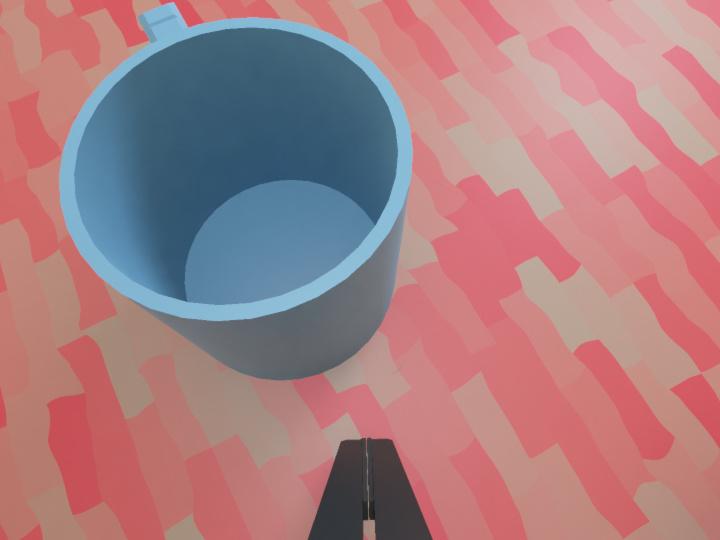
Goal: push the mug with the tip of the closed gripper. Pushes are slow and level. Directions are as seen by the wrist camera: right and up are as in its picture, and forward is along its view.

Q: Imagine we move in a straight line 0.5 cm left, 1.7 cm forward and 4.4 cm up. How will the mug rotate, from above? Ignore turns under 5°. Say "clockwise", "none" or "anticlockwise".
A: anticlockwise

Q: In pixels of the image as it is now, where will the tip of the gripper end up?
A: [353, 311]

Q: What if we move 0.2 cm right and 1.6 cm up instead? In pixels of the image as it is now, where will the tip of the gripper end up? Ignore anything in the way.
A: [373, 397]
